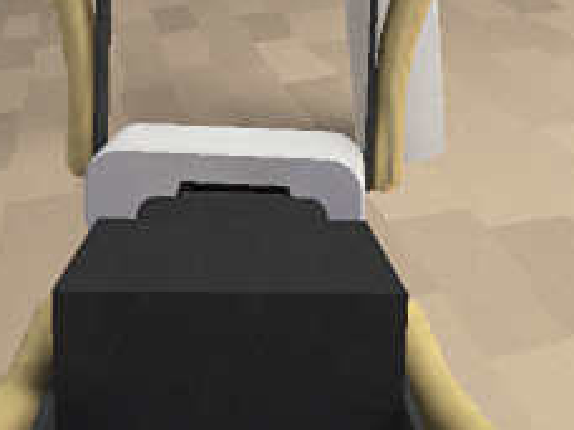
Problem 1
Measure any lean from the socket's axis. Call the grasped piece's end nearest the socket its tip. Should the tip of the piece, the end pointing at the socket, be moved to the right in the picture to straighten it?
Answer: Yes
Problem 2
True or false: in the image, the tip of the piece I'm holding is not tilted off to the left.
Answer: False
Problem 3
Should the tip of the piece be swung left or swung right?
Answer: It should be swung right.
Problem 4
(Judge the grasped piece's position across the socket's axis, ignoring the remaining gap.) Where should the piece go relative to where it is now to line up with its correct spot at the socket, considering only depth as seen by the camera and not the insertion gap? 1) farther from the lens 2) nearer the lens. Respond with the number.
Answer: 1
